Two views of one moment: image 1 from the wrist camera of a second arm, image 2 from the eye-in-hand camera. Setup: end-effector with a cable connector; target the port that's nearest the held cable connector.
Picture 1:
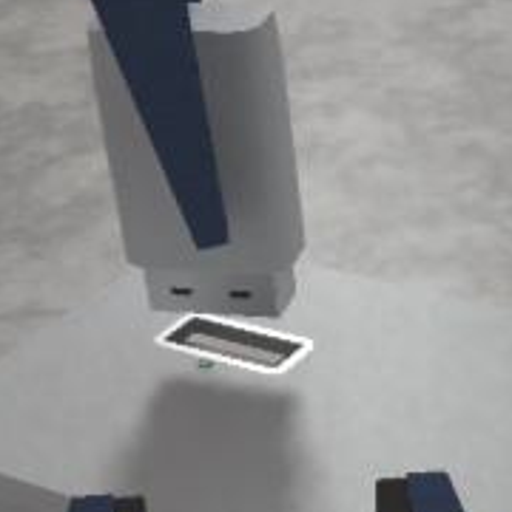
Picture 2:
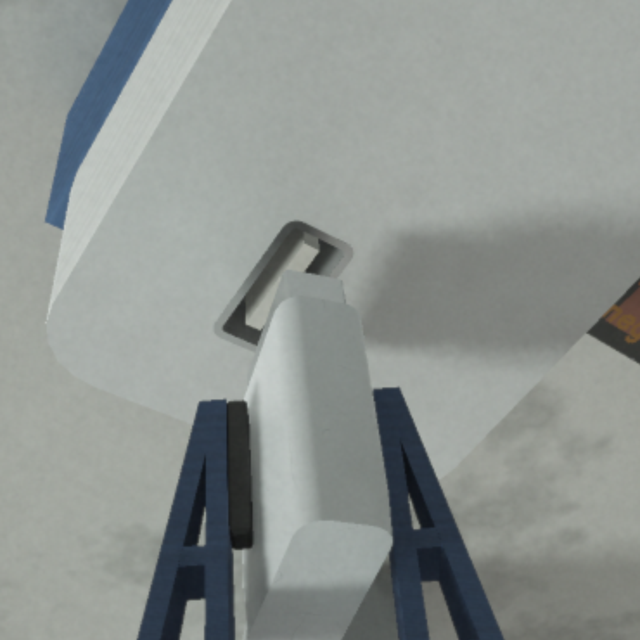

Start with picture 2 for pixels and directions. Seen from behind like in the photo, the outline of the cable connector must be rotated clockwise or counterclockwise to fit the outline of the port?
clockwise

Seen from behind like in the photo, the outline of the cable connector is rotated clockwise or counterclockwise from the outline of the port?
counterclockwise

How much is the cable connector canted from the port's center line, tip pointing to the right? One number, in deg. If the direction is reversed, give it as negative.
-0.9

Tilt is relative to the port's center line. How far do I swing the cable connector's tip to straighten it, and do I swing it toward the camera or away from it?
2.3°, away from the camera

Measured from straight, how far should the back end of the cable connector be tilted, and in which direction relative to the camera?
2.3°, toward the camera

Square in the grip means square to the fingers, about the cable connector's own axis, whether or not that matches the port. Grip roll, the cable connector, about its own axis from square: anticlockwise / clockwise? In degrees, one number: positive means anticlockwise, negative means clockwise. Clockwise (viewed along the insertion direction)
-18.8
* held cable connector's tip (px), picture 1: (223, 301)
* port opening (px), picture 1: (233, 342)
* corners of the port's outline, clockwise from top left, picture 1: (161, 340), (194, 316), (307, 344), (275, 370)
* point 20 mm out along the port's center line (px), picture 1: (219, 210)
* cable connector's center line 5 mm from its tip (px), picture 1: (218, 268)
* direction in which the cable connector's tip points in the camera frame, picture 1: [0.10, 0.82, 0.56]
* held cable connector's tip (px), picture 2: (293, 329)
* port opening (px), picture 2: (281, 291)
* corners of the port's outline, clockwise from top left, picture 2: (293, 226), (346, 252), (270, 351), (219, 329)
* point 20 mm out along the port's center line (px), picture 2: (288, 396)
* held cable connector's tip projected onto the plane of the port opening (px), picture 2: (290, 295)
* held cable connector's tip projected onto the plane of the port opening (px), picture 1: (228, 346)

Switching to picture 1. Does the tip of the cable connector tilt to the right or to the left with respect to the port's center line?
right

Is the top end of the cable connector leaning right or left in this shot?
Left.
